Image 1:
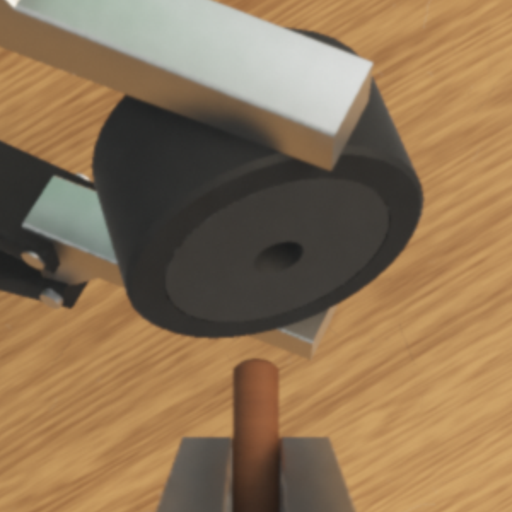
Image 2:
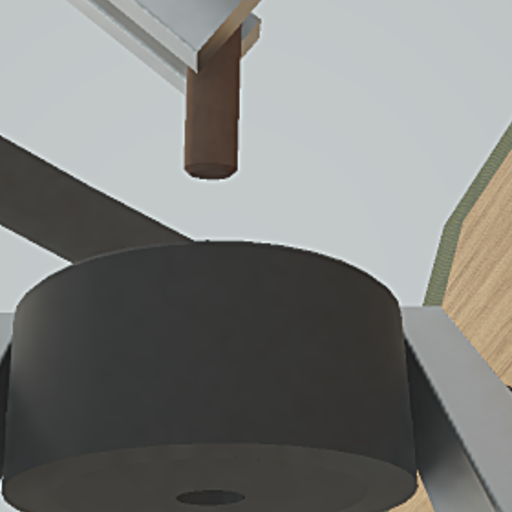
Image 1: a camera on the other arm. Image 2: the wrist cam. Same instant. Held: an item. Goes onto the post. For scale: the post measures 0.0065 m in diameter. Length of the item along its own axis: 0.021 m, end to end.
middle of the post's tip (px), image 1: (256, 365)
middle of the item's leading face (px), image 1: (278, 257)
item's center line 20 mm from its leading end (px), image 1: (239, 152)
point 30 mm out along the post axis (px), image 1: (256, 184)
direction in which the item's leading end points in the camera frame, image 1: [0.30, 0.89, -0.35]
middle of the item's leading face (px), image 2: (207, 323)
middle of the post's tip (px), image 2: (210, 175)
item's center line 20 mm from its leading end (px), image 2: (210, 486)
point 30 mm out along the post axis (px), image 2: (202, 427)
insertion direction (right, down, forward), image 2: [0.03, -0.99, 0.12]
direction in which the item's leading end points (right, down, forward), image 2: [-0.02, -0.91, 0.40]
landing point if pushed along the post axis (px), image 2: (212, 181)
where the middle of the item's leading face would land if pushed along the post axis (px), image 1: (279, 366)
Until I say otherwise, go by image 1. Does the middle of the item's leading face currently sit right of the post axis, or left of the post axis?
right
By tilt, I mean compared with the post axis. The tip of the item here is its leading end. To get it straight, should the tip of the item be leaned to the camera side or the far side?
Lean it 3° to the far side.
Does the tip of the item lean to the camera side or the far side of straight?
It leans to the camera side, by 3°.
